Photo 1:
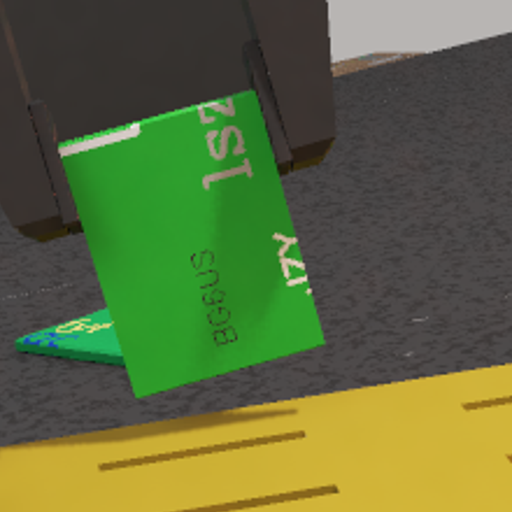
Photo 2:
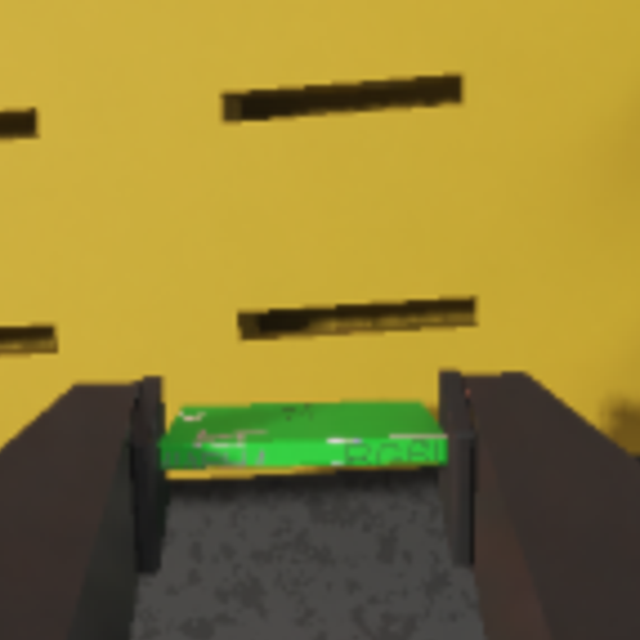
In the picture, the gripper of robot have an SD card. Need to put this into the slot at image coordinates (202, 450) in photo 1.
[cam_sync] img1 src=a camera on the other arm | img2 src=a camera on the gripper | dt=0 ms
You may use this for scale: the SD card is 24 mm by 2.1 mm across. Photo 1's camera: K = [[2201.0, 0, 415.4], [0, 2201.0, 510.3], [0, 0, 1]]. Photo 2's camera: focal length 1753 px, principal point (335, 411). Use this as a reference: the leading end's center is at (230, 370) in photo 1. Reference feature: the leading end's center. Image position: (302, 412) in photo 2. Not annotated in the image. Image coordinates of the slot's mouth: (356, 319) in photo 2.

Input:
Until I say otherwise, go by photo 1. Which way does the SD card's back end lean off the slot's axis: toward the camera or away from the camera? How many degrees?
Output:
0.7 degrees toward
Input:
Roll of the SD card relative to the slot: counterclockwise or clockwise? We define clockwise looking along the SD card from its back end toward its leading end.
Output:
Clockwise
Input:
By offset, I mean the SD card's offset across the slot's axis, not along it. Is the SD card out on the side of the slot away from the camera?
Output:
Yes
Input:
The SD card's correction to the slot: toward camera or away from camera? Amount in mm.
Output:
Toward camera, 9.1 mm.
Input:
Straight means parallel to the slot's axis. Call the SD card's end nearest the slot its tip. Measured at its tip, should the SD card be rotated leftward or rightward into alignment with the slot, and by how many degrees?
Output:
Leftward, 7.9°
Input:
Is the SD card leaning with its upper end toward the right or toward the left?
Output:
Its upper end is leaning toward the left.
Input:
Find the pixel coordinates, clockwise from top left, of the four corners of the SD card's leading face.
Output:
(135, 395), (323, 341), (325, 345), (136, 399)
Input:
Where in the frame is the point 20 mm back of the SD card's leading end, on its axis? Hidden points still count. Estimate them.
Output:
(184, 214)
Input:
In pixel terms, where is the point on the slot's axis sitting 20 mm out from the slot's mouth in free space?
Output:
(178, 288)
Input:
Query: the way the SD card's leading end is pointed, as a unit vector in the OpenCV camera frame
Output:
[0.24, 0.91, 0.35]
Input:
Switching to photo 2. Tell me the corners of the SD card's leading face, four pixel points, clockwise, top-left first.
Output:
(182, 405), (420, 399), (420, 420), (183, 426)
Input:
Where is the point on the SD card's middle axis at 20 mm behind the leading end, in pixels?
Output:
(302, 436)
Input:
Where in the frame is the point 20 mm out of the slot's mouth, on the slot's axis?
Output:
(333, 333)
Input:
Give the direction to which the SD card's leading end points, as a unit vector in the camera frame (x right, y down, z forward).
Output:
[-0.02, -0.11, 0.99]
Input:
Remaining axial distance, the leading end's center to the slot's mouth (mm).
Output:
7.0 mm
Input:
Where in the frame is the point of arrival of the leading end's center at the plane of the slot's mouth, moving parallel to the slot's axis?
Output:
(311, 404)
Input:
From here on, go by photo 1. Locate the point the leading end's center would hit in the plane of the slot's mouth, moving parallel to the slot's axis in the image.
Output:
(238, 424)
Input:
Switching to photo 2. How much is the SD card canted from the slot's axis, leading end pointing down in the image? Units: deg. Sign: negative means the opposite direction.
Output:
0.6
